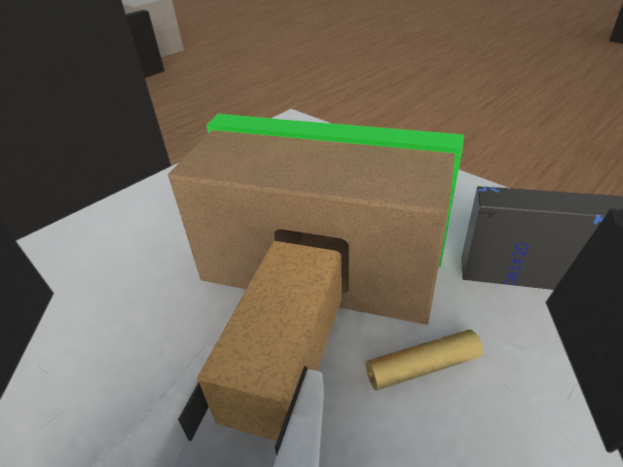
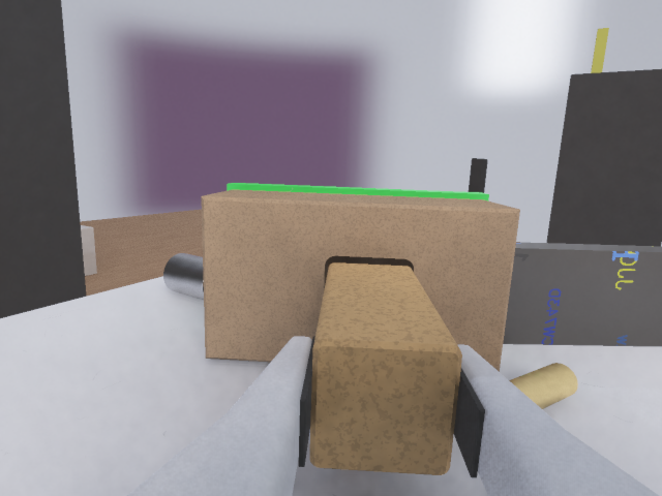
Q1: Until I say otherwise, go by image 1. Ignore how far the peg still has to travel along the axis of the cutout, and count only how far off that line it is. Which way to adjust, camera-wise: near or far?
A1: Far.

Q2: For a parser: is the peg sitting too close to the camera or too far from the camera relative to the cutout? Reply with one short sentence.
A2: It is too close to the camera.

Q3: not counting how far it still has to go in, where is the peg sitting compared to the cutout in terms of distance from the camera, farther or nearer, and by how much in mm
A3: nearer, 1 mm
